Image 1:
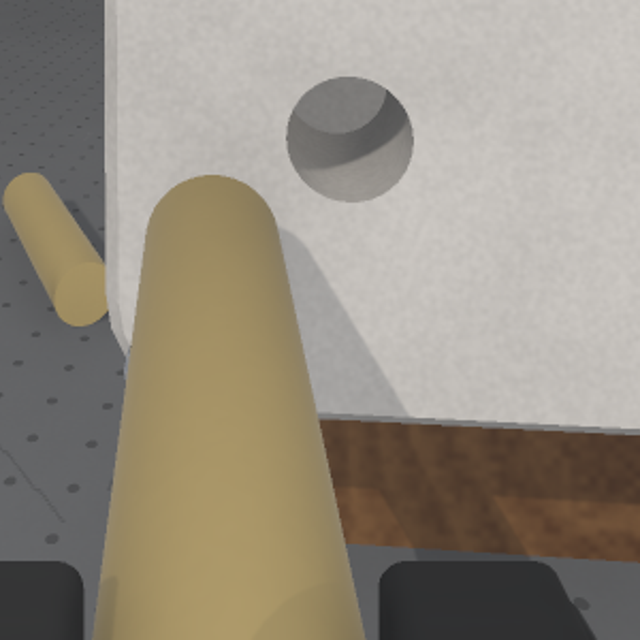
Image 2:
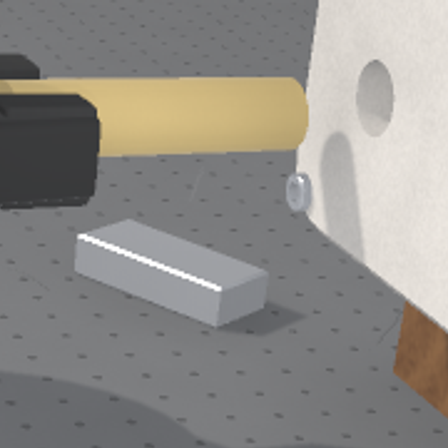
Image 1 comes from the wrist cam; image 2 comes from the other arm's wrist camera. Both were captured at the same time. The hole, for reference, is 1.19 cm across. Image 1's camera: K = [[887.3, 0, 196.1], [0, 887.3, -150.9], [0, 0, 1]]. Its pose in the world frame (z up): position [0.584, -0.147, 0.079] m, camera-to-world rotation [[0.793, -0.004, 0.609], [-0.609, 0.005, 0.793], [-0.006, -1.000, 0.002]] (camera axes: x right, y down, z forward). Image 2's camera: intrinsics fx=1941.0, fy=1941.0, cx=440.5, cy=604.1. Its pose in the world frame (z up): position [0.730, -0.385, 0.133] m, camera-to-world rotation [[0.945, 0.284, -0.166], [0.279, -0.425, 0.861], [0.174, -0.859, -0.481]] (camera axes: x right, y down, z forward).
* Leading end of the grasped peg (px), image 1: [212, 241]
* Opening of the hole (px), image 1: [349, 139]
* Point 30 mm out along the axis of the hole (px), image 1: [389, 300]
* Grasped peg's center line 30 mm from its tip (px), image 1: [222, 494]
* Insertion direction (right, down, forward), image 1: [0.09, 0.00, 1.00]
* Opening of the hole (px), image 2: [374, 98]
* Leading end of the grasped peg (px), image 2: [289, 113]
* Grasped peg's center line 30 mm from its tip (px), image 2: [124, 117]
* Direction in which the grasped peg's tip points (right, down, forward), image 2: [0.80, -0.17, 0.58]
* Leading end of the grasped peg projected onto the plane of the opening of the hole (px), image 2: [332, 114]
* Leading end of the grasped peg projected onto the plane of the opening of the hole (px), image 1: [218, 204]
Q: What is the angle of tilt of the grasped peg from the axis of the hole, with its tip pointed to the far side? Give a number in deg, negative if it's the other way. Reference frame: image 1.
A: 0
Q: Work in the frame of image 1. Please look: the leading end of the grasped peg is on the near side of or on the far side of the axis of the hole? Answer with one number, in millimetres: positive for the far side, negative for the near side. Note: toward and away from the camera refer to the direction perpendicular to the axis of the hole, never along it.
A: 6.4
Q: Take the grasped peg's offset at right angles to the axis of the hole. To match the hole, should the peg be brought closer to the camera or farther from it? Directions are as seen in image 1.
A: Closer
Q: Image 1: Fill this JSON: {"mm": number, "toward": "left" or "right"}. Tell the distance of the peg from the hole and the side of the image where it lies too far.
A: {"mm": 12.4, "toward": "left"}
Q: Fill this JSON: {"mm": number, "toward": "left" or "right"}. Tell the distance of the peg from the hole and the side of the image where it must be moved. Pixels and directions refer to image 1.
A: {"mm": 12.4, "toward": "right"}
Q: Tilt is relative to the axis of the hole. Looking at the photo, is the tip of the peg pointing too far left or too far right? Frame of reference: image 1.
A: It's pointing too far left.
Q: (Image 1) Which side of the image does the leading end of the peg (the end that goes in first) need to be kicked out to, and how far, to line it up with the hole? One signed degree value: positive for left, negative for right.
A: -5°
